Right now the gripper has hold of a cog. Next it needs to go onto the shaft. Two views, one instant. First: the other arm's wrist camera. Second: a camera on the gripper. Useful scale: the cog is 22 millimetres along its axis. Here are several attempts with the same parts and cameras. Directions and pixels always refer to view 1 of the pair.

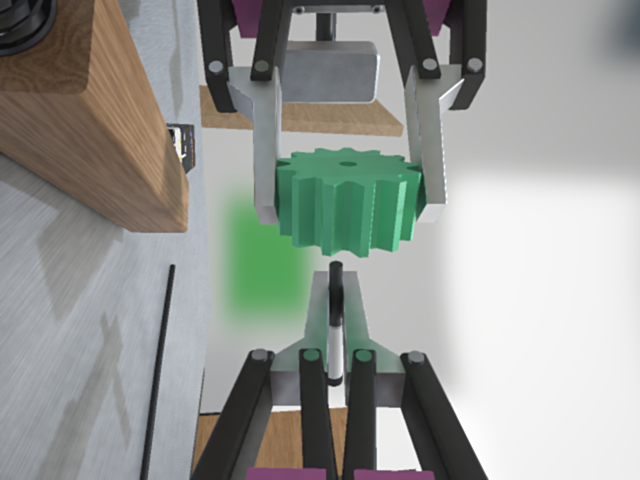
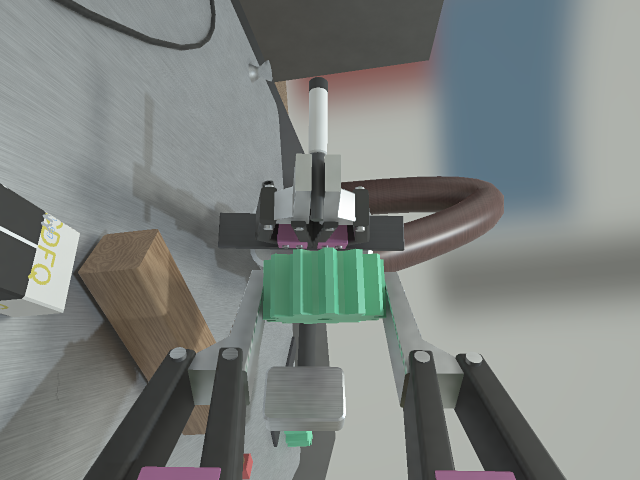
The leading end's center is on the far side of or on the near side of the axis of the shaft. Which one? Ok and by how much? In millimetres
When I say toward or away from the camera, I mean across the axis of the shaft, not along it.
1.5 mm to the near side
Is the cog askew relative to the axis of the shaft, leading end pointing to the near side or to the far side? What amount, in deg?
4° to the near side
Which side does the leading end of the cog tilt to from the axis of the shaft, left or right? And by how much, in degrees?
1° left
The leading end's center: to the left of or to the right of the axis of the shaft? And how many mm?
2.7 mm right
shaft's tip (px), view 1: (336,264)
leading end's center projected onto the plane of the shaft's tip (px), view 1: (343,266)
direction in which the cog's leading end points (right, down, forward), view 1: [-0.02, 0.90, 0.43]
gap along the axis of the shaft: 16.5 mm

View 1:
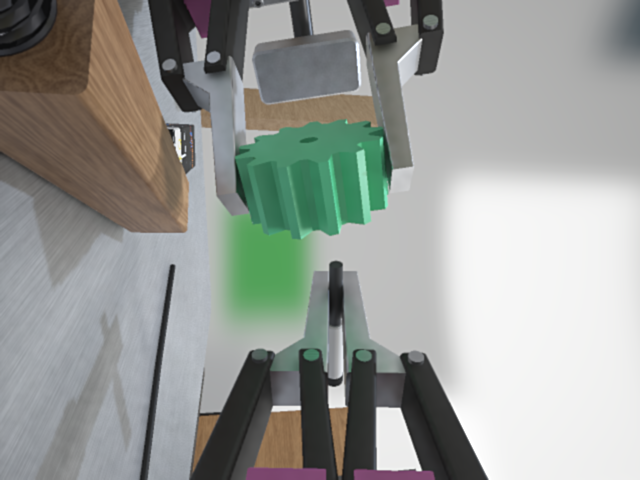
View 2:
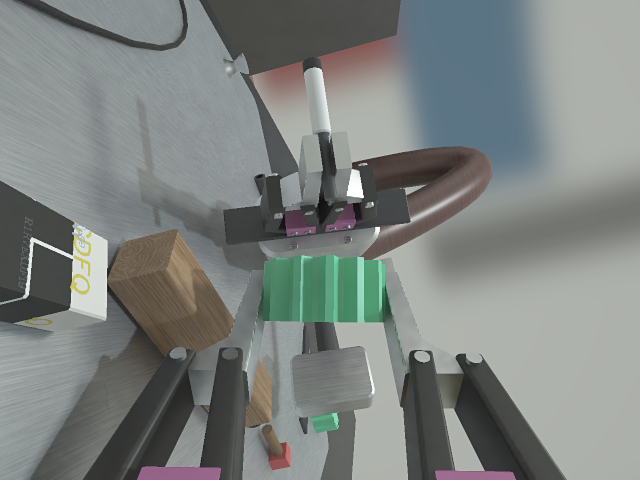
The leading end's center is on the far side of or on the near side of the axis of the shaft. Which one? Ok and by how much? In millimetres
1.8 mm to the near side
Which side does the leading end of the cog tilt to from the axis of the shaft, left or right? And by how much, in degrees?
9° right
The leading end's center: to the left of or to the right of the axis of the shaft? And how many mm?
6.0 mm left
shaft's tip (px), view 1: (336,264)
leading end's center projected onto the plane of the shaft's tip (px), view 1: (319,266)
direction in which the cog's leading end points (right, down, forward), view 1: [0.15, 0.86, 0.48]
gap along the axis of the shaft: 24.8 mm

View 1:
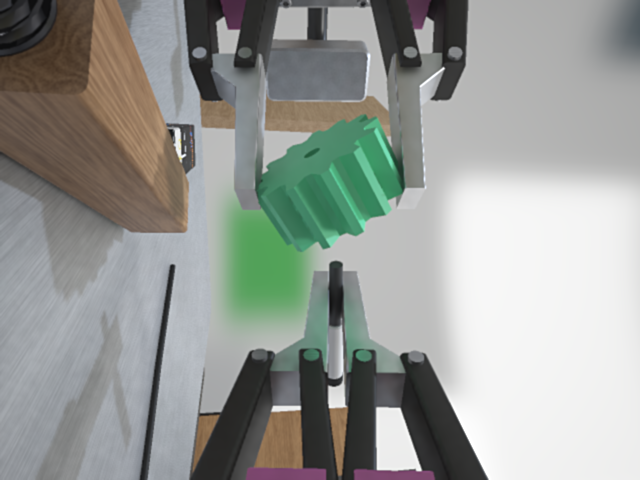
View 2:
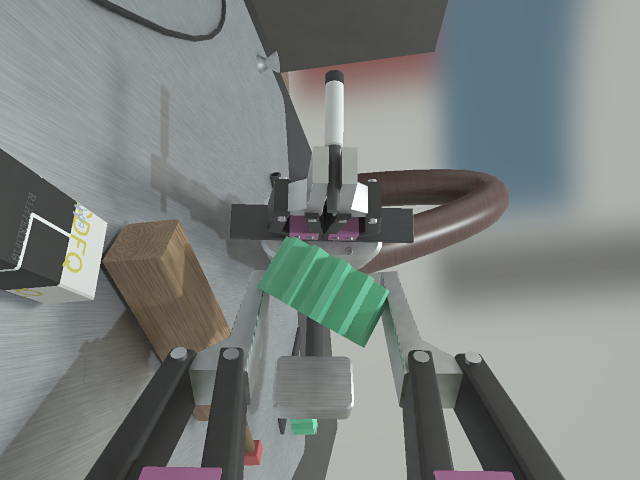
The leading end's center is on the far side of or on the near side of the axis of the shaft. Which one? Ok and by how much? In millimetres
1.5 mm to the far side
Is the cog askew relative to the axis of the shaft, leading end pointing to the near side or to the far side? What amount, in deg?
2° to the far side
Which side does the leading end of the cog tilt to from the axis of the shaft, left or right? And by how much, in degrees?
28° right
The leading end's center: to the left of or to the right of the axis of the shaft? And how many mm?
1.9 mm right
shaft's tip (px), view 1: (336,264)
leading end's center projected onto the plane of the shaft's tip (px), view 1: (341,262)
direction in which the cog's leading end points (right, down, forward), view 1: [0.48, 0.76, 0.44]
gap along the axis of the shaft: 22.2 mm
